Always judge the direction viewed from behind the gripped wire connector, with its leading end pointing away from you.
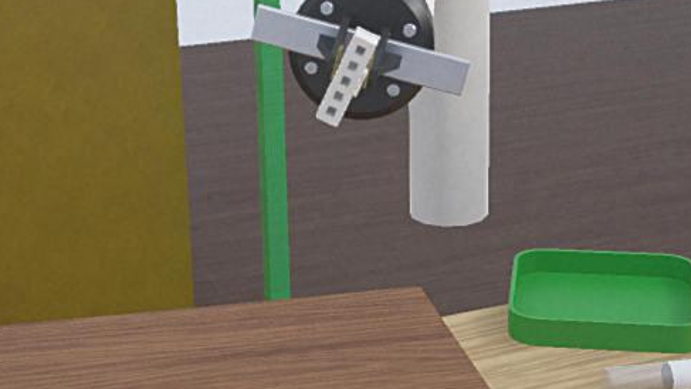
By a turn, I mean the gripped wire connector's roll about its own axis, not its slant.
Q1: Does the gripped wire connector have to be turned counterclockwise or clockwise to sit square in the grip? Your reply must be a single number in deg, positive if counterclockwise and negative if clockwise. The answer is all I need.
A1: -10.6
